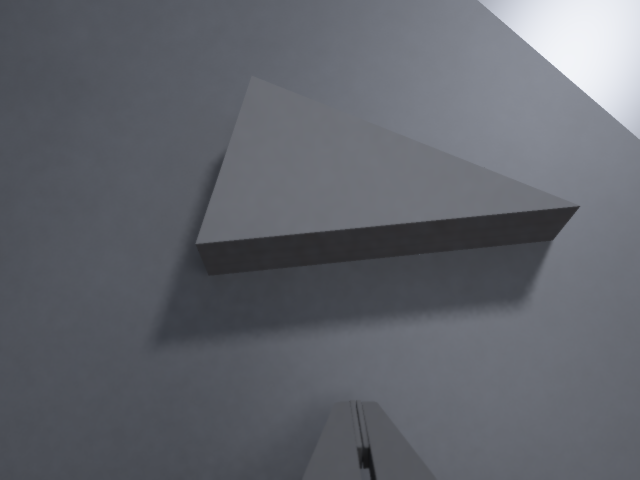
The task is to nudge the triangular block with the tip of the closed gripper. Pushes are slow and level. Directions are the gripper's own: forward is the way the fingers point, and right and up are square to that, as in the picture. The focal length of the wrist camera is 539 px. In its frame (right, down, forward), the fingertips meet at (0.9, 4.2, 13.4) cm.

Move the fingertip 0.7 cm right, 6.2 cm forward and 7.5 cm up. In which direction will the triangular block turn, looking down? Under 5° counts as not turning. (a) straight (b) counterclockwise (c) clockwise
b

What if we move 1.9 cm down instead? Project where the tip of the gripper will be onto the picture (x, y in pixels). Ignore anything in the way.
(354, 478)

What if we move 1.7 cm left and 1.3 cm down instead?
(286, 457)
